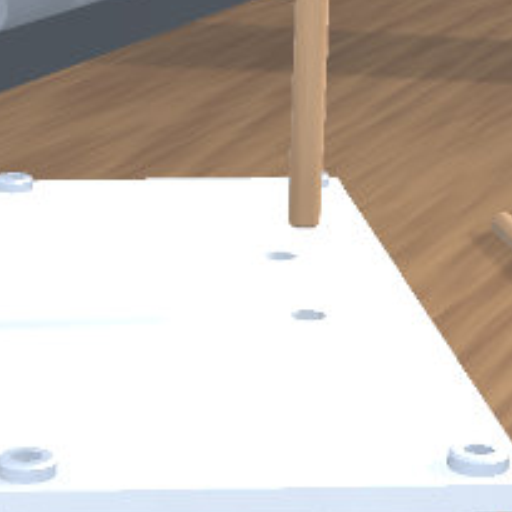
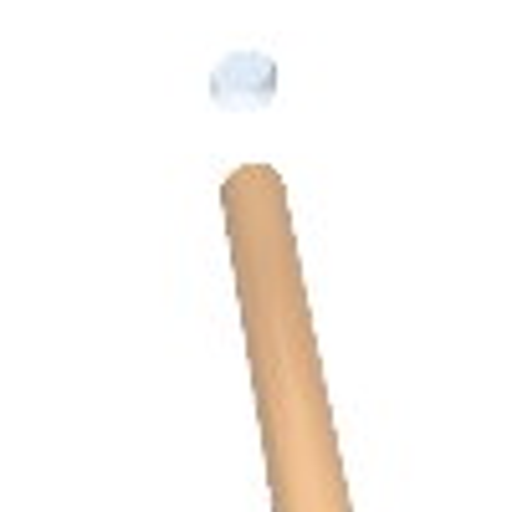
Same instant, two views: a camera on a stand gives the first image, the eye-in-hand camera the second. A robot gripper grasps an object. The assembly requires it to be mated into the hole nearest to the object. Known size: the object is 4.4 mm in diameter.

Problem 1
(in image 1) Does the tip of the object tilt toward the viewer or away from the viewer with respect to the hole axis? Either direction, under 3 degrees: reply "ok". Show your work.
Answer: Tip at (304, 225)
20 mm back along its center line: (309, 79)
If it were straight, that would be at (308, 79)
The difference has a component of 0.1 px toward the viewer
At about 1.43 px/mm, that's 0.1 / 1.43 = 0.1 mm
Its back end leans asin(0.1 / 20) = 0° that way
Answer: ok

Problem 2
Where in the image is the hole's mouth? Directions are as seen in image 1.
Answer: (307, 315)

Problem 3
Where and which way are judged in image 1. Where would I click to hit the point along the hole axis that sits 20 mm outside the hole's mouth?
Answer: (312, 172)

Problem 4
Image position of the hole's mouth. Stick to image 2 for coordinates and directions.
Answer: (243, 82)

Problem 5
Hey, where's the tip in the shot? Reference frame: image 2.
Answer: (251, 188)

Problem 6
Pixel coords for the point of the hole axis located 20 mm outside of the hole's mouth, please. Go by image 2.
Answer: (272, 240)

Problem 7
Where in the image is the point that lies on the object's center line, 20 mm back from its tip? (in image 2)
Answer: (285, 368)

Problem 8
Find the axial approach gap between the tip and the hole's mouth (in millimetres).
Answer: 12.6

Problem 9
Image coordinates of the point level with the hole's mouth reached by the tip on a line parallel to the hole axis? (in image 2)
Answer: (234, 91)

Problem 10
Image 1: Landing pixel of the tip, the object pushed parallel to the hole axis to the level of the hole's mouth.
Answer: (301, 314)
